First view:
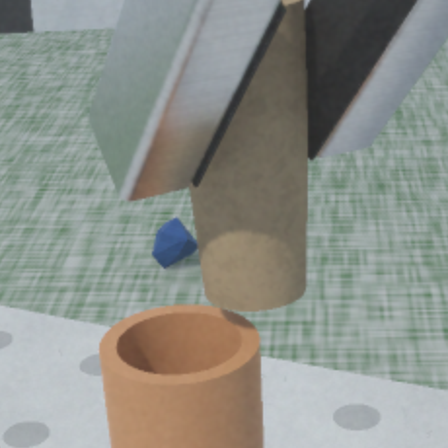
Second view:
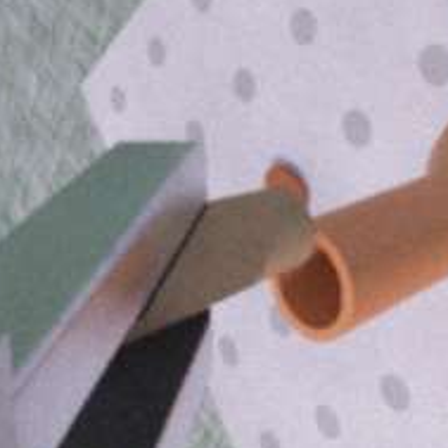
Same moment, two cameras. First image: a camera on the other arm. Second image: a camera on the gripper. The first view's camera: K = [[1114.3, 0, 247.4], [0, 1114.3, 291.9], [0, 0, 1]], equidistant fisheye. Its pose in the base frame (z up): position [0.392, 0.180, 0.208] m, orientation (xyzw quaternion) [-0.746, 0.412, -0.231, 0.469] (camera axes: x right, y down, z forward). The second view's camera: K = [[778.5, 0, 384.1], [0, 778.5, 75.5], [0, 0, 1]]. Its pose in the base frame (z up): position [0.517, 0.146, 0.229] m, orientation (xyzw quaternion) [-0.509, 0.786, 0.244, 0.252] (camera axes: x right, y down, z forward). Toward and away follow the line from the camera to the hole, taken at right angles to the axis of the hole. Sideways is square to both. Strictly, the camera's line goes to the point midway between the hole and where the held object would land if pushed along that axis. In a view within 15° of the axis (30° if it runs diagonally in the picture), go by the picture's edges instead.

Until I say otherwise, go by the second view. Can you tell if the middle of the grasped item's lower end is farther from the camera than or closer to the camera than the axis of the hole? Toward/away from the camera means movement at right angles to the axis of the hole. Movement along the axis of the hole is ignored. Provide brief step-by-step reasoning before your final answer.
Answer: The second view: leading end at [287, 224], hole at [308, 283]
The first view: leading end at [255, 289], hole at [179, 342]
Let g be the gap along the axis, d the offset away from the second view's camera, and s the offset downward in the second view
s ≈ -12.3 mm
In the second view it looks -0.5 mm out along the axis: 0.78 g + 0.63 d + 0.03 s = -0.5
In the first view it looks 12.5 mm across the axis (right is positive): -0.8 d - 0.6 s = 12.5
Solving: g = 5.0 mm, d = -6.4 mm
So: closer
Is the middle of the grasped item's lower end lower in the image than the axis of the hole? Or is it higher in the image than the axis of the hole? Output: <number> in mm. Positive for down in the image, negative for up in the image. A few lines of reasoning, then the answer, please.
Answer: Leading end at [287, 224], hole at [308, 283]
Gap along the axis ≈ 4.9 mm
Pushed straight in, it lands at [305, 218]
Its miss has a component of 61.6 px up in the image
Scale that way ≈ 5.02 px/mm
Offset = 61.6 / 5.02 = 12.3 mm
So: -12.3
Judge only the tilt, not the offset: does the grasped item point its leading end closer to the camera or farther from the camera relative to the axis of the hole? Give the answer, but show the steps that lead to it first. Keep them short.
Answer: Leading end at [287, 224]
20 mm back along its center line: [200, 254]
If it were straight, that would be at [203, 255]
The difference has a component of 2.6 px farther from the camera
At about 3.23 px/mm, that's 2.6 / 3.23 = 0.8 mm
Its tail end leans asin(0.8 / 20) = 2° that way, so its leading end points closer to the camera
So: closer
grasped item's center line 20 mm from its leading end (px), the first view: [247, 167]
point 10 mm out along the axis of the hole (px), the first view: [174, 283]
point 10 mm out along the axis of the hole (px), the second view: [271, 300]
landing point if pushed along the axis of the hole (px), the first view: [256, 317]
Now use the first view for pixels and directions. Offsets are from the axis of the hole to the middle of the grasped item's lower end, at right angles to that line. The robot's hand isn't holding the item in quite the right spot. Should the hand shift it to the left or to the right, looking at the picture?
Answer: It should shift it to the left.
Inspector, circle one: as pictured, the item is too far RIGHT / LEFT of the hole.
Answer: Right
